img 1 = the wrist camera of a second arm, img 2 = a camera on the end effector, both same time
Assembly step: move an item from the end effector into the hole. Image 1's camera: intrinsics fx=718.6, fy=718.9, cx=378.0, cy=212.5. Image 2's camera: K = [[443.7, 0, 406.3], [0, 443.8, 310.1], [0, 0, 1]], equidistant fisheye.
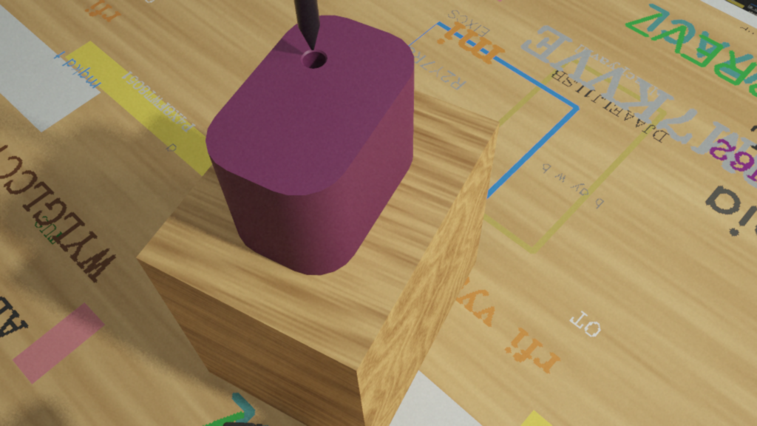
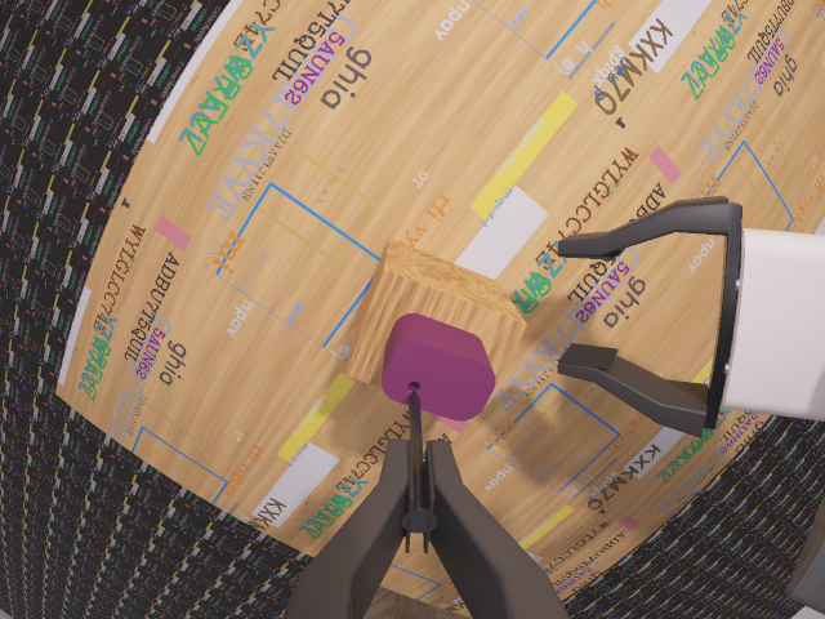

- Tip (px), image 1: x=312, y=49
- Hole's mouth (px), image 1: x=314, y=58
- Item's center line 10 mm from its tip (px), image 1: x=306, y=7
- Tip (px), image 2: x=413, y=390
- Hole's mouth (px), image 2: x=414, y=387
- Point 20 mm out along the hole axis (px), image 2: x=415, y=416
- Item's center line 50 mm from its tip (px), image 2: x=417, y=480
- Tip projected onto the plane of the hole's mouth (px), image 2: x=413, y=387
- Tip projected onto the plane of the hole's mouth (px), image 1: x=313, y=58

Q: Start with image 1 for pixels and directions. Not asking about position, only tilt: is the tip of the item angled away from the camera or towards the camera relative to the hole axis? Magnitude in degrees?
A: 0 degrees

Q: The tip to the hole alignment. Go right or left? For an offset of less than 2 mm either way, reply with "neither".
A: neither
